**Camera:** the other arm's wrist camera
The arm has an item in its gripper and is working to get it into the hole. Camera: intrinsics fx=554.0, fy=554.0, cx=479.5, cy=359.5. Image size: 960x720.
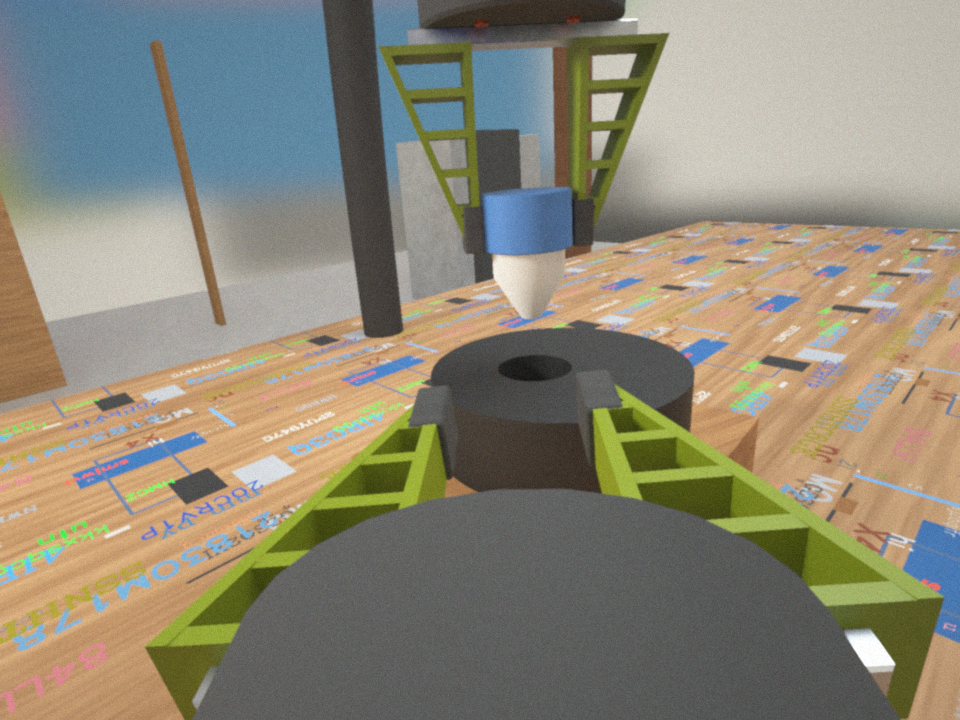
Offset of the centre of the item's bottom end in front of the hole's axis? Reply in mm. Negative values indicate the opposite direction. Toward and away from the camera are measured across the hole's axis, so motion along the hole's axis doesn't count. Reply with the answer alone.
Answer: -3.5
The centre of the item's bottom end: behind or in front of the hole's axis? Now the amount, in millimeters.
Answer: Behind, 3.5 mm
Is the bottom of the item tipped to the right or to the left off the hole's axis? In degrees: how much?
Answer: Right, 1°
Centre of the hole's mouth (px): x=534, y=367
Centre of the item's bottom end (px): x=531, y=316
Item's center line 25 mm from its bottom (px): x=528, y=261
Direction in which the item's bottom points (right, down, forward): [0.08, 0.94, 0.35]
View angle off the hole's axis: 69°
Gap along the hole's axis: 23.9 mm
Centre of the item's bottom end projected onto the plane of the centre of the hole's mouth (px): x=532, y=364
